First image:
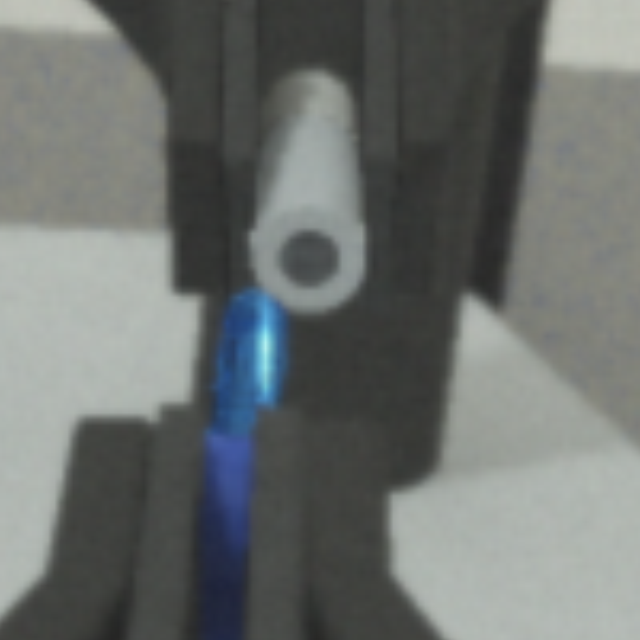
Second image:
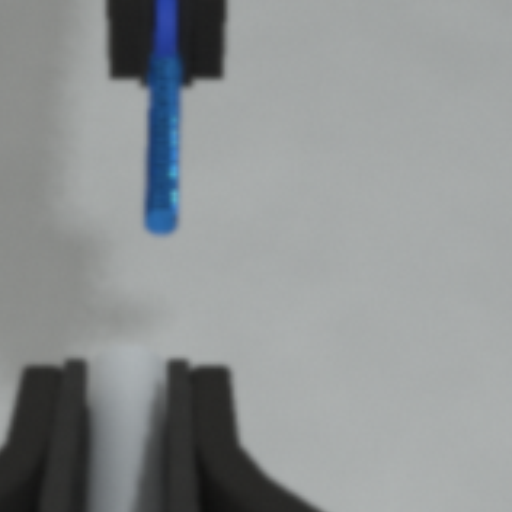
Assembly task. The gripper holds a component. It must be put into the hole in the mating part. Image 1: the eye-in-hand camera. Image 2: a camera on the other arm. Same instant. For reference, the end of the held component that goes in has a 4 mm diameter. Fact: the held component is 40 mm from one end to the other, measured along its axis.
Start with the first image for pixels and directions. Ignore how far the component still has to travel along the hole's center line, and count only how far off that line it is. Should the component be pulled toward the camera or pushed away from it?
pushed
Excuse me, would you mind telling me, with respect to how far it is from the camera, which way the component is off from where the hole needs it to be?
Too near the camera
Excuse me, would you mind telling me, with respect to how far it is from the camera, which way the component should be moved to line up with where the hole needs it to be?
Farther from the camera
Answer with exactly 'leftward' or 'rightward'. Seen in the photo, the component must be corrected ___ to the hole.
rightward
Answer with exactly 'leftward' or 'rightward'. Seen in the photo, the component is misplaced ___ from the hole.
leftward
